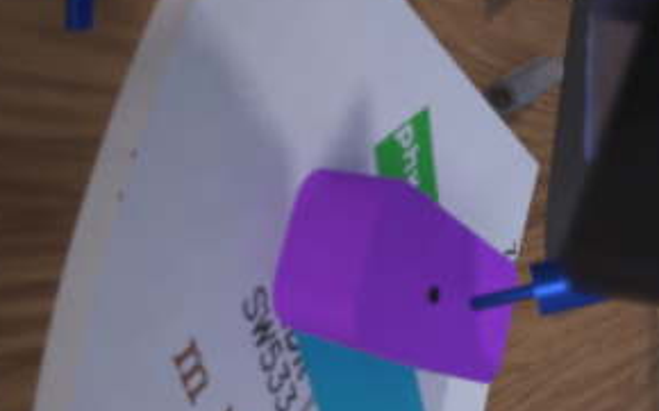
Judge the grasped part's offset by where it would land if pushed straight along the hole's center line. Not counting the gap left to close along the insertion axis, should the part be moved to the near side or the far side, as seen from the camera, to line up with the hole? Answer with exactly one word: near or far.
far
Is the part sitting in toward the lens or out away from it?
in
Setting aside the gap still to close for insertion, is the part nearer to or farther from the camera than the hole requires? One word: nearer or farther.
nearer
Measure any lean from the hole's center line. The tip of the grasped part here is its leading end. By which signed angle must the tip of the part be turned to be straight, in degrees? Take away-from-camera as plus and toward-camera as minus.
+18°
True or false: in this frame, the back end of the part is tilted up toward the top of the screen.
True
